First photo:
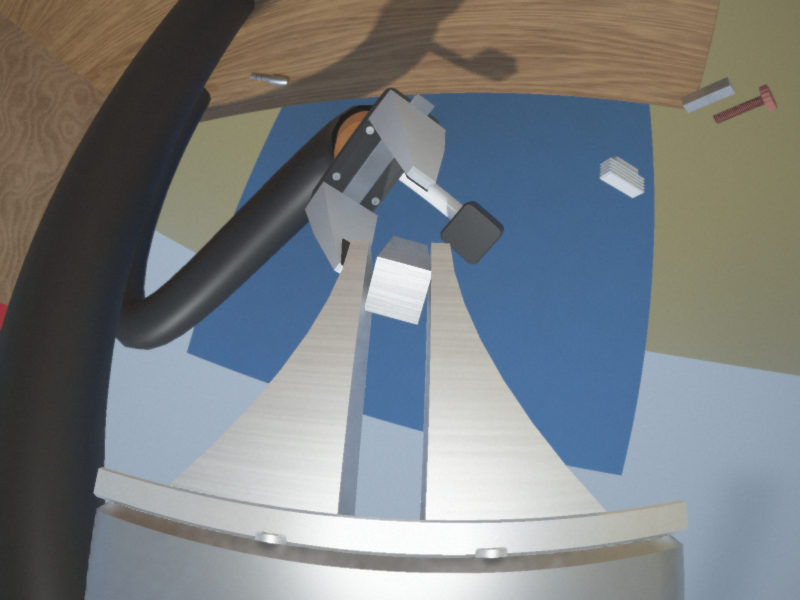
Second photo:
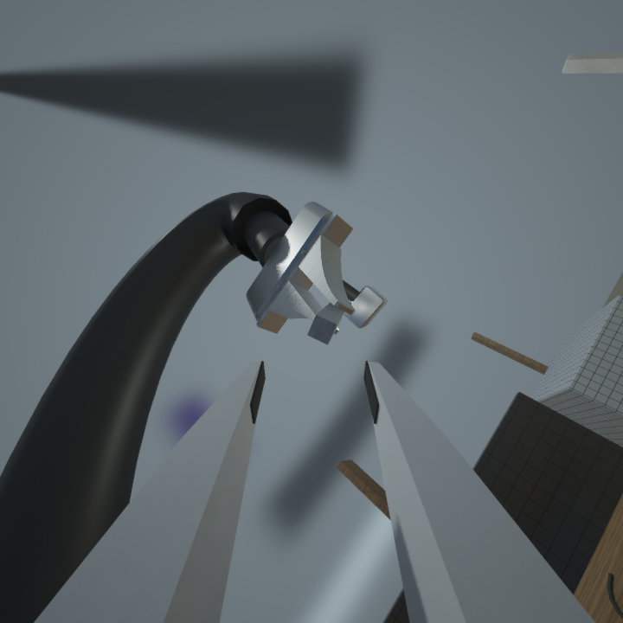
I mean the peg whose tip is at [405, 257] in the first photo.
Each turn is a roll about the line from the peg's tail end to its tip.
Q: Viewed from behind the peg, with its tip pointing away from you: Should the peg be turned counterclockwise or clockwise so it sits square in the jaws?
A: Counterclockwise
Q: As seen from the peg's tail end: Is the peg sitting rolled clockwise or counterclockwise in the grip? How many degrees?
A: Clockwise, 13°
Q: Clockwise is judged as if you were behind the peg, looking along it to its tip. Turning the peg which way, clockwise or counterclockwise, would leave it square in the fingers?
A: Counterclockwise
